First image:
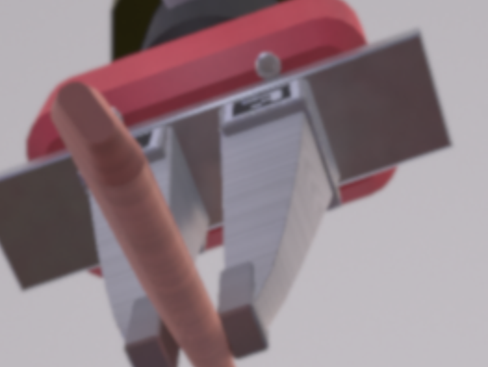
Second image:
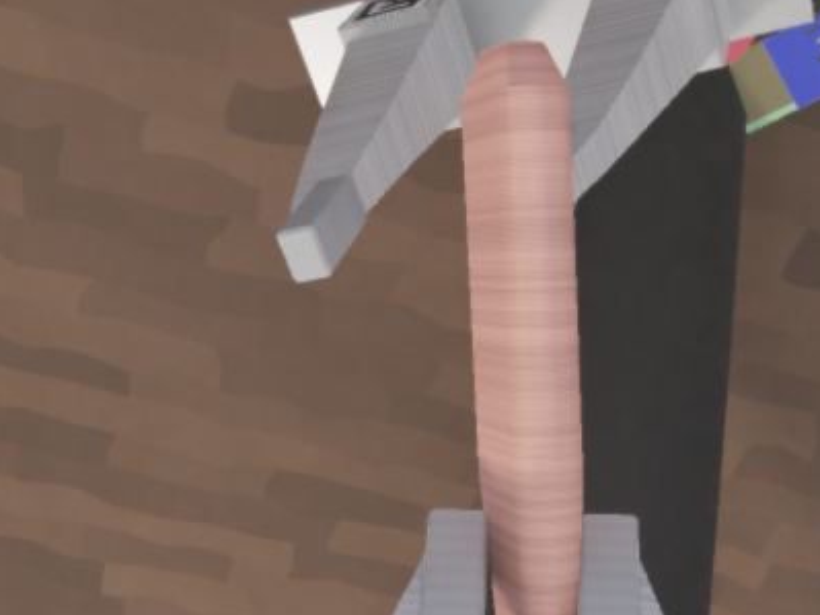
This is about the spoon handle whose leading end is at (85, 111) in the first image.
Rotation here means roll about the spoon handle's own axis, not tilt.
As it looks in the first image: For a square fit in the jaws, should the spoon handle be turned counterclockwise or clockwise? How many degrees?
Clockwise, 19.1°

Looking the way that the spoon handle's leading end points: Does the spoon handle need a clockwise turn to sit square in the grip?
No

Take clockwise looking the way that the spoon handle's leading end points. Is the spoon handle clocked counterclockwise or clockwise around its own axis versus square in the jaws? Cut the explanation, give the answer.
Clockwise

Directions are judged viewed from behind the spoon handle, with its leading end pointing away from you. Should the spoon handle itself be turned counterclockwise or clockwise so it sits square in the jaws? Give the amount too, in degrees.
Counterclockwise, 19.1°
